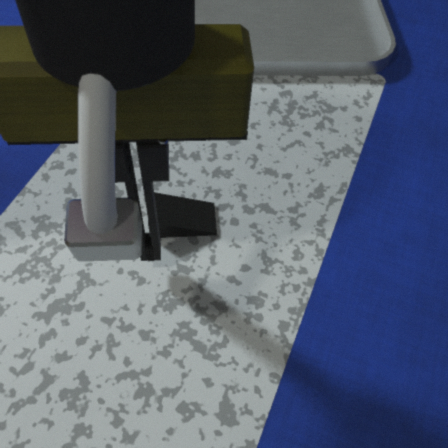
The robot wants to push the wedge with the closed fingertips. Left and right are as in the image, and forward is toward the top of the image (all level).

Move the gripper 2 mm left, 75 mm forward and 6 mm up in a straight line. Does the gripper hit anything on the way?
Yes
